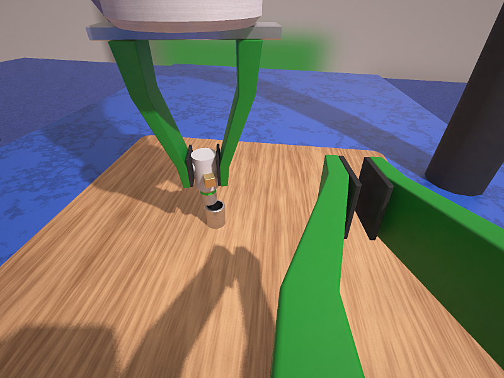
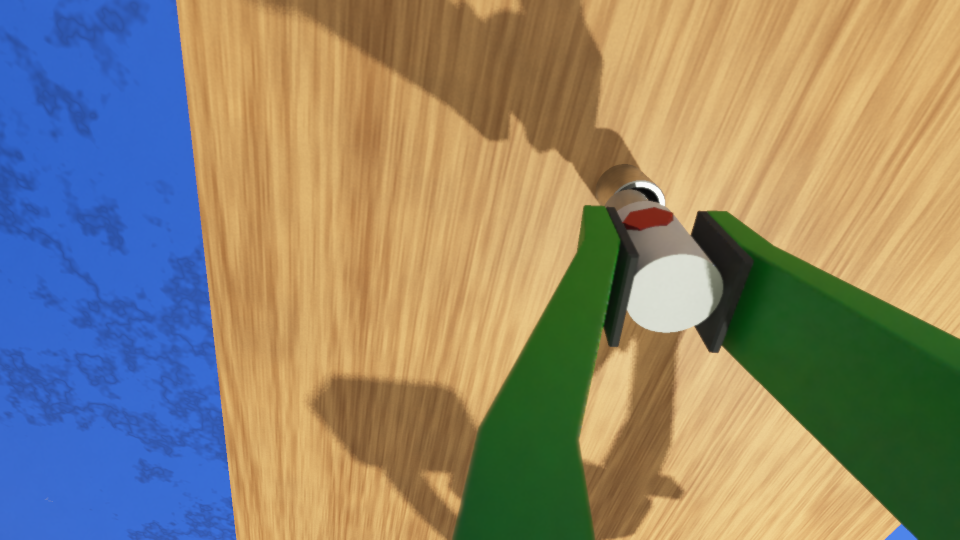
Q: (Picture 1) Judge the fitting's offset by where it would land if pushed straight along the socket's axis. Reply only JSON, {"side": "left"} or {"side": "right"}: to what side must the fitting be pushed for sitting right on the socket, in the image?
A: {"side": "right"}
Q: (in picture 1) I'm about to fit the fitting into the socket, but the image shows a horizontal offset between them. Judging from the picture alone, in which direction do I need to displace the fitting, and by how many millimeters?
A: Right, 4.2 mm.
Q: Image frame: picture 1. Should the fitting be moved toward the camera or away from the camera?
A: toward the camera
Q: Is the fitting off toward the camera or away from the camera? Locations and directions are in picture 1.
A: away from the camera
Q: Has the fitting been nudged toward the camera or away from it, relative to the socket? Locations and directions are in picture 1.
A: Away from it
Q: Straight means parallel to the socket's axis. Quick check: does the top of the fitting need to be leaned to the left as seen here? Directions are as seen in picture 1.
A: No.
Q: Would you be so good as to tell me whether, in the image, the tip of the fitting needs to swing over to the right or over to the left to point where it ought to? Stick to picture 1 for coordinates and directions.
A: It needs to swing 2° over to the left.
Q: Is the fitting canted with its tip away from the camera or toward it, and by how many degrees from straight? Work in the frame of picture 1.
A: Tip away from the camera, 2°
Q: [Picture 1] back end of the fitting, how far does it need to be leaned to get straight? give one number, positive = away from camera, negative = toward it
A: +2°
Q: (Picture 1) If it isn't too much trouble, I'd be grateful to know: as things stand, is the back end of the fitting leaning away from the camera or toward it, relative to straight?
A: Toward
